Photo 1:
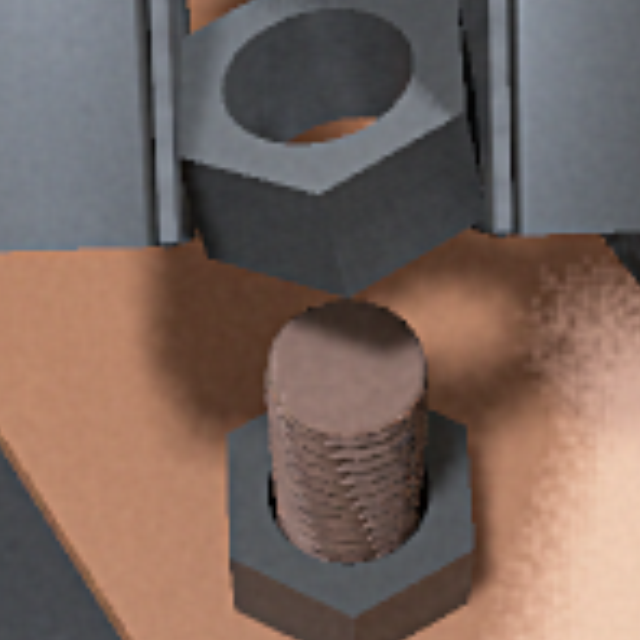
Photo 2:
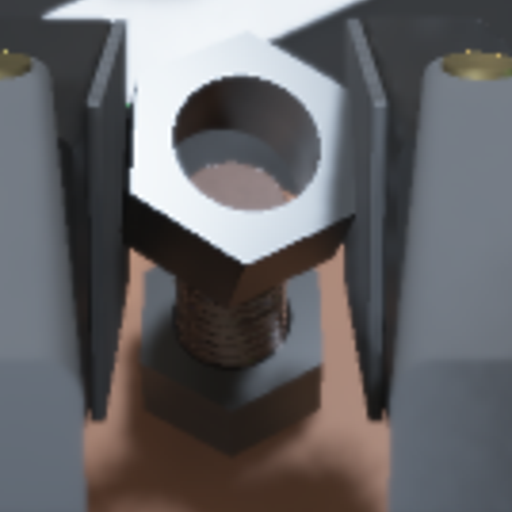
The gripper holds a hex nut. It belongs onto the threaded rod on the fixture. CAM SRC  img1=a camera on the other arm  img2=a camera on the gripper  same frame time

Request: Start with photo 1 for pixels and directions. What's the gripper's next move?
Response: Swing the hex nut's tail end 10 degrees to the right and 10 degrees toward the viewer, pivoting on its lower end. Move the hex nut 6.0 mm toward the viewer. Then guide it straight on.
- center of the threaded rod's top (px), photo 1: (346, 364)
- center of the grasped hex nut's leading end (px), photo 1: (345, 183)
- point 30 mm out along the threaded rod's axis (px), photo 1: (340, 51)
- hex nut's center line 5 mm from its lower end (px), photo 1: (329, 120)
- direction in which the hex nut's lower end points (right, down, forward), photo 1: [0.19, 0.61, 0.77]
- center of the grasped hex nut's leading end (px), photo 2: (227, 193)
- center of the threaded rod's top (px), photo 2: (231, 208)
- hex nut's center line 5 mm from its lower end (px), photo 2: (238, 163)
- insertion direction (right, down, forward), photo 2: [0.00, 0.73, 0.69]
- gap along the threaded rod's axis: 10.2 mm
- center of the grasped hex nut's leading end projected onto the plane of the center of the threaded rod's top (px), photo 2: (227, 270)
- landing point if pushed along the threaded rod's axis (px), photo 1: (347, 280)
